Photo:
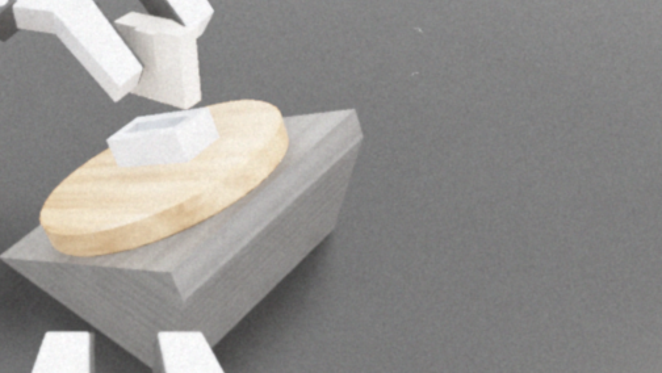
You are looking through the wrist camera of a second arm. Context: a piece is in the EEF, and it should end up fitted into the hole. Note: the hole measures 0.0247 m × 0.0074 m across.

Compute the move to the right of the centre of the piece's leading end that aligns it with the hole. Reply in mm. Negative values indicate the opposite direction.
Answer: -5.6

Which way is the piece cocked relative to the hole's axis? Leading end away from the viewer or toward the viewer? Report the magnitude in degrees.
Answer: away, 14°

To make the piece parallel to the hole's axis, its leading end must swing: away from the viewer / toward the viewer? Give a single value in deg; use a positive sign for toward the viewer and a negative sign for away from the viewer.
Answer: 14

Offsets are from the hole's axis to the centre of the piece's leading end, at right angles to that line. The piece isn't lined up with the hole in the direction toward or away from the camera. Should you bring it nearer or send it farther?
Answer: Farther

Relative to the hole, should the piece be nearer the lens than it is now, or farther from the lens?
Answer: Farther

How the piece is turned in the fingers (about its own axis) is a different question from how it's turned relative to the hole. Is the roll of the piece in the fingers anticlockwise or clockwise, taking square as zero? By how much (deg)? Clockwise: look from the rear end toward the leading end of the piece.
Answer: anticlockwise, 19°

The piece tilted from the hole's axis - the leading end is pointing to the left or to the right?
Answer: left

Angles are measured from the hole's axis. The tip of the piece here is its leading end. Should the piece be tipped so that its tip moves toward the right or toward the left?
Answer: Its tip should move toward the right.

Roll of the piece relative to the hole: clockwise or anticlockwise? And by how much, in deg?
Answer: clockwise, 2°

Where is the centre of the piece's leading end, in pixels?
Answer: (163, 96)

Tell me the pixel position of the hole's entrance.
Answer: (155, 124)

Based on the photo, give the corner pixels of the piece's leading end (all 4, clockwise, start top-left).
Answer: (127, 92), (142, 83), (201, 99), (186, 110)

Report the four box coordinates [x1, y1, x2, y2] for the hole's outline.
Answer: [121, 114, 190, 133]

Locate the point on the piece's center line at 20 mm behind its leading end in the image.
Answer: (155, 29)

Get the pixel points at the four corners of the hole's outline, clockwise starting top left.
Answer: (121, 133), (137, 122), (190, 114), (174, 127)

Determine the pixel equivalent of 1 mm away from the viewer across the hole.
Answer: 0.9

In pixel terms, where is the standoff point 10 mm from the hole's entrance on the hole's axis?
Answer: (142, 94)

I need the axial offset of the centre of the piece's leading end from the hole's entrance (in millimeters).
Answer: 7.7 mm

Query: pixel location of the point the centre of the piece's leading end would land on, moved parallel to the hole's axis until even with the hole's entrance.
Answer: (173, 119)

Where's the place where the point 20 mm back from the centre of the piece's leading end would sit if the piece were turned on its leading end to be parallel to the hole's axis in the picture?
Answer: (137, 31)

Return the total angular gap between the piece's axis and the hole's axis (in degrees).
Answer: 19°
